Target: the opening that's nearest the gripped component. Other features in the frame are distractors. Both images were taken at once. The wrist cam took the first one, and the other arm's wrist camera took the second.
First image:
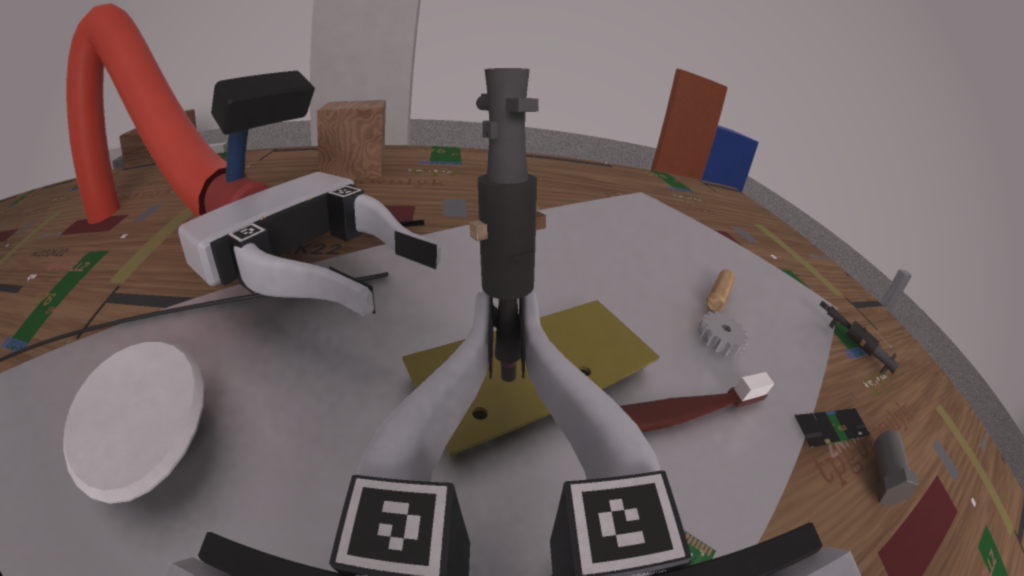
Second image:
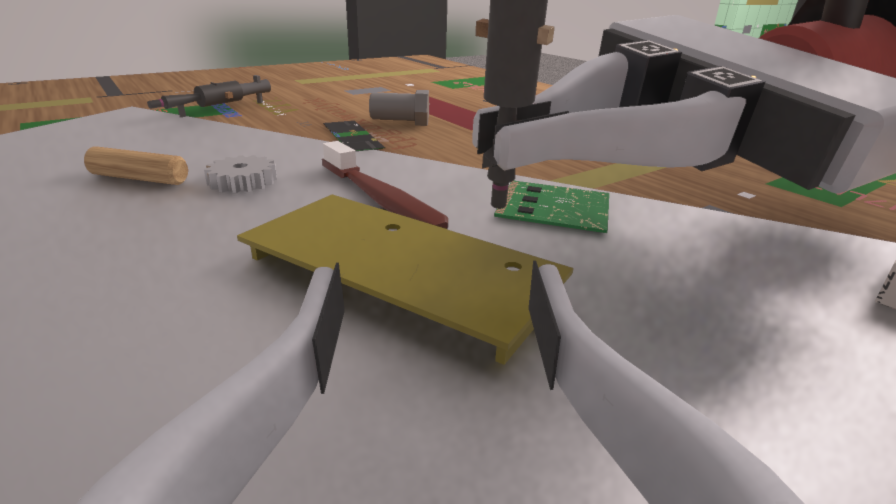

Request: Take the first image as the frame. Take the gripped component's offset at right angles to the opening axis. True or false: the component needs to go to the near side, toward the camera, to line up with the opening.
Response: True
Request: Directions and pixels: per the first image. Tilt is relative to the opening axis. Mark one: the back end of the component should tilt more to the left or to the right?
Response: right
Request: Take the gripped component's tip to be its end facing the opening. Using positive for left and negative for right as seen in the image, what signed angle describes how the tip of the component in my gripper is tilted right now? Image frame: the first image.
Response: -8°
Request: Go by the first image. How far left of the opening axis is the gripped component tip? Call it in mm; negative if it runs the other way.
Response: -8.2
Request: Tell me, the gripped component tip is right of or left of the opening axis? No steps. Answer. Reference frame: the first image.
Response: right
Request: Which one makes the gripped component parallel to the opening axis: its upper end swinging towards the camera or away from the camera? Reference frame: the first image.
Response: towards
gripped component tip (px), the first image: (508, 376)
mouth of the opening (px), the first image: (480, 413)
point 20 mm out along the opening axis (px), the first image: (484, 380)
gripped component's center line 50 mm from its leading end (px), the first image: (507, 245)
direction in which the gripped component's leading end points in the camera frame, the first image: [0.00, 0.86, 0.50]
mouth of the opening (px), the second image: (513, 266)
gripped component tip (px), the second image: (498, 204)
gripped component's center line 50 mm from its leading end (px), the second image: (513, 53)
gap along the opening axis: 20.2 mm
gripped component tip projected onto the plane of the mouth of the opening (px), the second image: (494, 256)
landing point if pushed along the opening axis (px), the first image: (502, 409)
